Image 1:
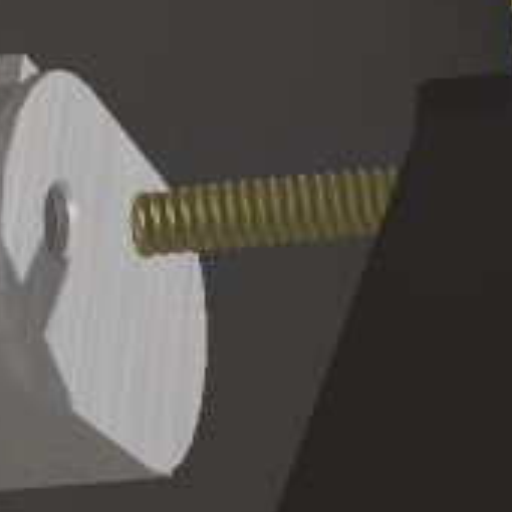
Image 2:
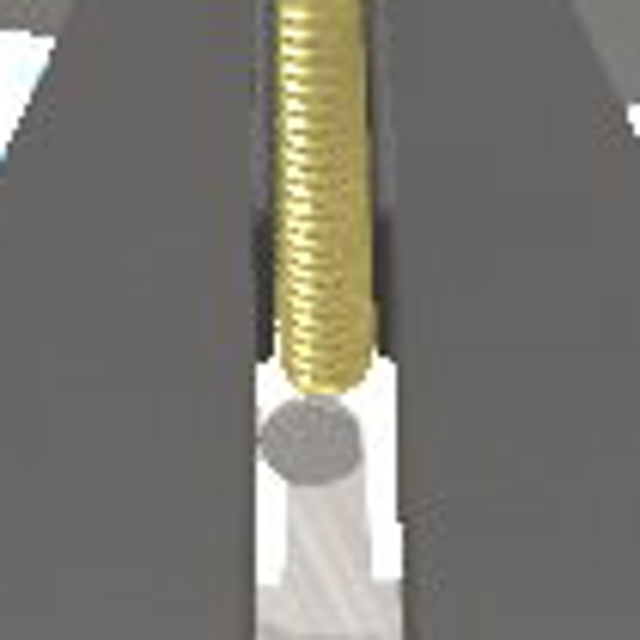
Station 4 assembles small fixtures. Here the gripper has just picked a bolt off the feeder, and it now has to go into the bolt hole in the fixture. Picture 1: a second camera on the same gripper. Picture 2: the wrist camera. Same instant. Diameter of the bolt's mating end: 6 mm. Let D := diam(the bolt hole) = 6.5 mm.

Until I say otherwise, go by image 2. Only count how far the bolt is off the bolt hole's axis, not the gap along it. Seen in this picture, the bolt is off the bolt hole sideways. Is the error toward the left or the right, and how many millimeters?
Toward the right, 1.2 mm
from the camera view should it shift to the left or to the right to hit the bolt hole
to the left
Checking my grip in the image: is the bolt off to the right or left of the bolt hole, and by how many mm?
Right, 1.2 mm
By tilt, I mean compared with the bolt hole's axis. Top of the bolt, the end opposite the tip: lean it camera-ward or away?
Camera-ward
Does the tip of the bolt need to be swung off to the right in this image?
Yes.
